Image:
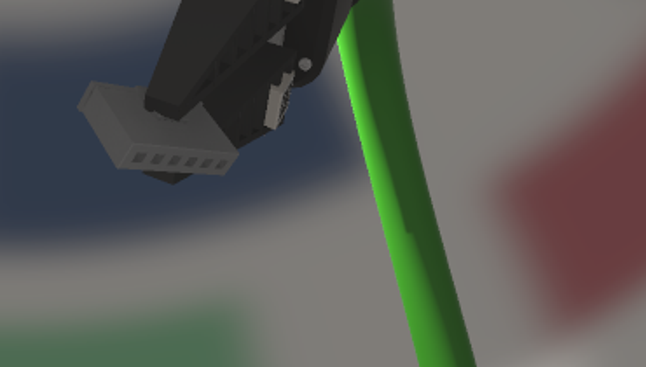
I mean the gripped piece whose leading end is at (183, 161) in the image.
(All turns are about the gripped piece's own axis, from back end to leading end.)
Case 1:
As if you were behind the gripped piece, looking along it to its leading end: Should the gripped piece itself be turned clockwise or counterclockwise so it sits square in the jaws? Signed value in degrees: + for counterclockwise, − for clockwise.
-28
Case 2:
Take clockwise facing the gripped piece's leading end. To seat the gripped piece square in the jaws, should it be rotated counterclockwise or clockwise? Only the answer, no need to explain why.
Counterclockwise
